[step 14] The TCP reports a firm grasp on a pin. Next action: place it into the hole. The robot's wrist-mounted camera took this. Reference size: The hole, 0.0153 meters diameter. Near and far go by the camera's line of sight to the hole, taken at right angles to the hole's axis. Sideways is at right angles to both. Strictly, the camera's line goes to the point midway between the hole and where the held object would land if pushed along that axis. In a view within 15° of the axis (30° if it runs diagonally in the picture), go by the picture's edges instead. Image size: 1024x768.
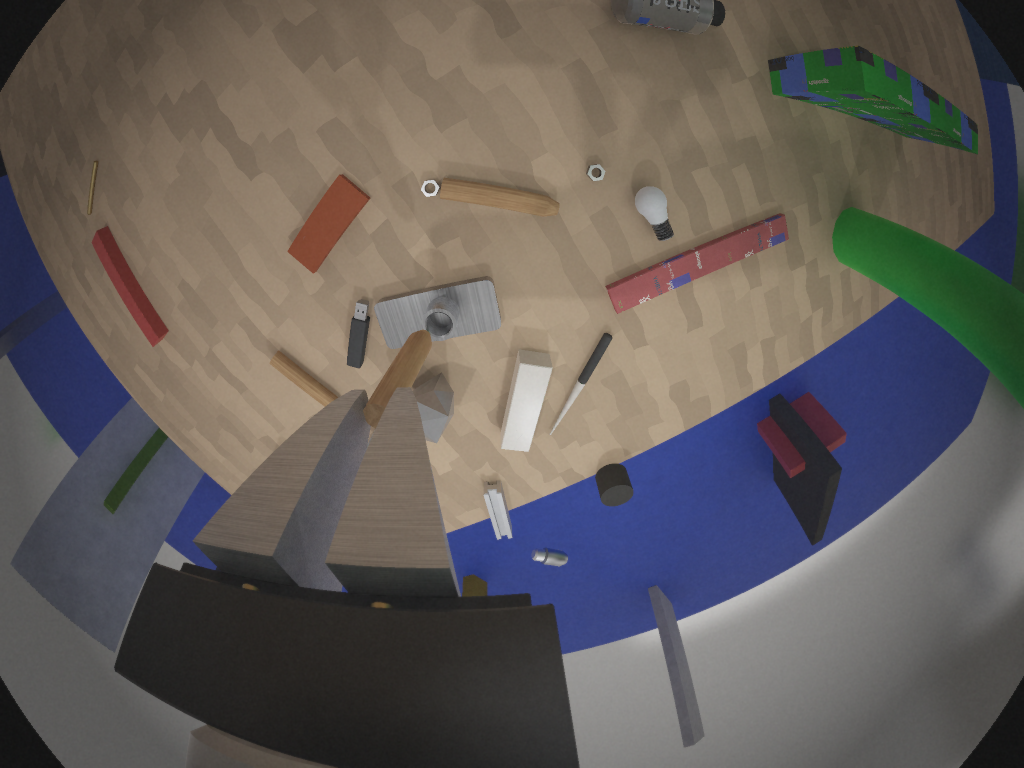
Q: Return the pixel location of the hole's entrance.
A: x=438, y=325

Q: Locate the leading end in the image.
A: x=423, y=336

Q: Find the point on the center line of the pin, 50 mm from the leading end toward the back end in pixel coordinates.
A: x=392, y=390

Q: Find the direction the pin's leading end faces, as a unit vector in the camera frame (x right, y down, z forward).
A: [0.06, -0.56, 0.83]

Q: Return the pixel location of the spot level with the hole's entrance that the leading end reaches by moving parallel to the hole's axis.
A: x=431, y=317

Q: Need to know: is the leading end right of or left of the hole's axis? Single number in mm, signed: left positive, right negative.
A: 6

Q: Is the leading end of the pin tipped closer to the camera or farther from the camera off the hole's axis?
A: closer

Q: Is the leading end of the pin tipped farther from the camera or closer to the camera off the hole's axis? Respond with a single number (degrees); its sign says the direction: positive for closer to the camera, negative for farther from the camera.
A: 3

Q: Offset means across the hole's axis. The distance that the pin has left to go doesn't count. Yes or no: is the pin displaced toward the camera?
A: Yes

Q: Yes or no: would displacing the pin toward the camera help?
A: No

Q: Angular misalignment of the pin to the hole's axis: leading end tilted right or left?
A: right

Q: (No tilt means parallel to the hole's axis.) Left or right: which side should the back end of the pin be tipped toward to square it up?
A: Right
